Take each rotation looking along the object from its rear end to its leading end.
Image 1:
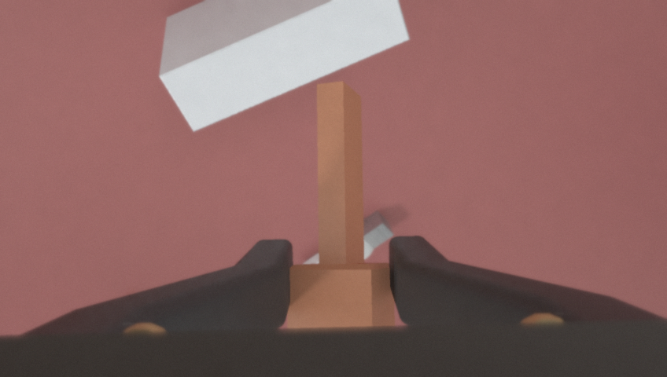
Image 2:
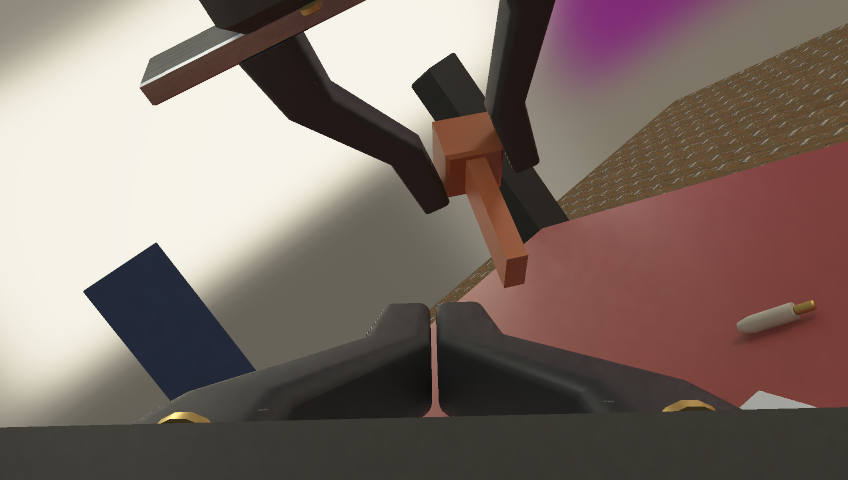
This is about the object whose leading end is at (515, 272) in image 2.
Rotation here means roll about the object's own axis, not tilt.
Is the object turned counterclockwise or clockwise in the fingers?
Counterclockwise
